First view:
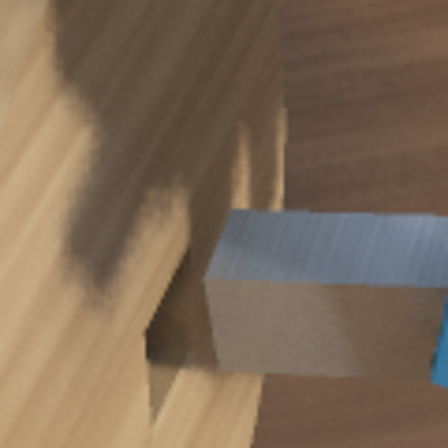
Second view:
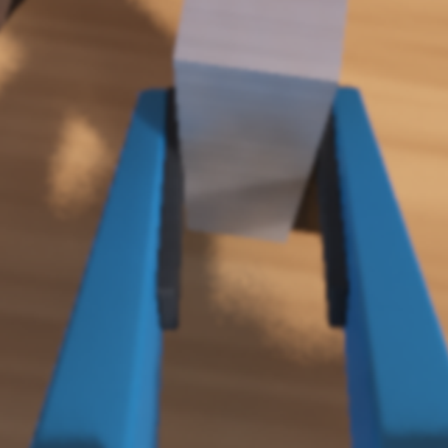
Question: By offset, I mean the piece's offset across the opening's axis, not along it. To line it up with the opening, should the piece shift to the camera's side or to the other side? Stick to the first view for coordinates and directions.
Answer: the camera's side
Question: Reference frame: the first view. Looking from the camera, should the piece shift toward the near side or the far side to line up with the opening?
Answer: Near side
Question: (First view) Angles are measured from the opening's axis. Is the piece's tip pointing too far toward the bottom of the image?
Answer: Yes
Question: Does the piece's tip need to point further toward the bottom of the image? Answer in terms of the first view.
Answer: No
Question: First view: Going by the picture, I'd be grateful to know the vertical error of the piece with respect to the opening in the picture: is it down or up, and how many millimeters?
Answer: Up, 7.0 mm
